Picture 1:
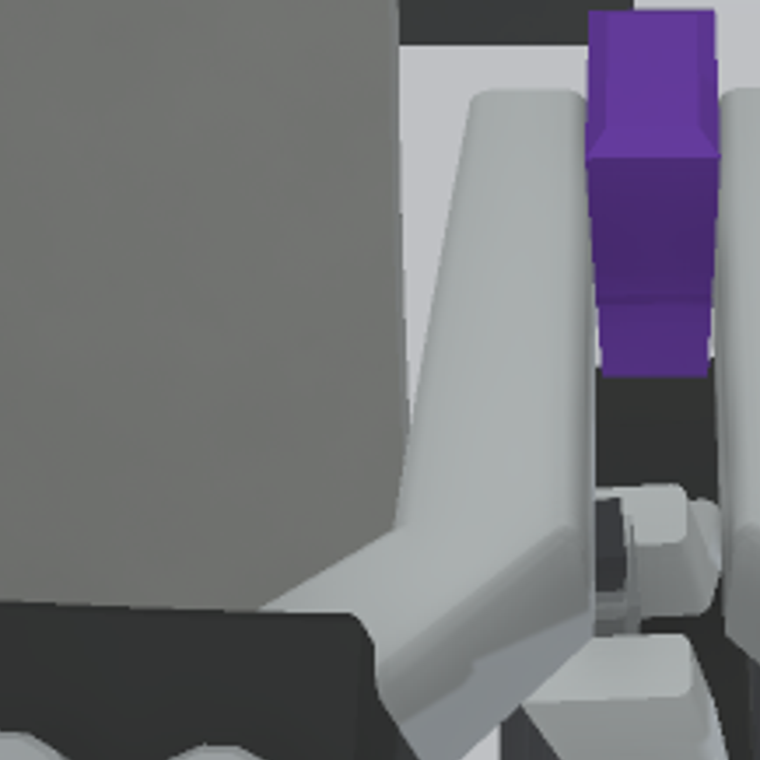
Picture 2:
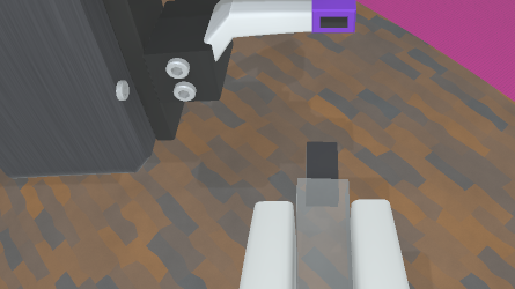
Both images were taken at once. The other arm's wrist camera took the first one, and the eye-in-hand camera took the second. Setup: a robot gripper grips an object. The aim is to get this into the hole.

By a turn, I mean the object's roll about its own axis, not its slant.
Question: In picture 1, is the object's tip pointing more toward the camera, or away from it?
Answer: toward
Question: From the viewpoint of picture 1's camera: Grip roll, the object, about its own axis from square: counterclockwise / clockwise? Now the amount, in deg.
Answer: 5° counterclockwise
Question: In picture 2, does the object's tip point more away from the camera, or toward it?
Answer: away
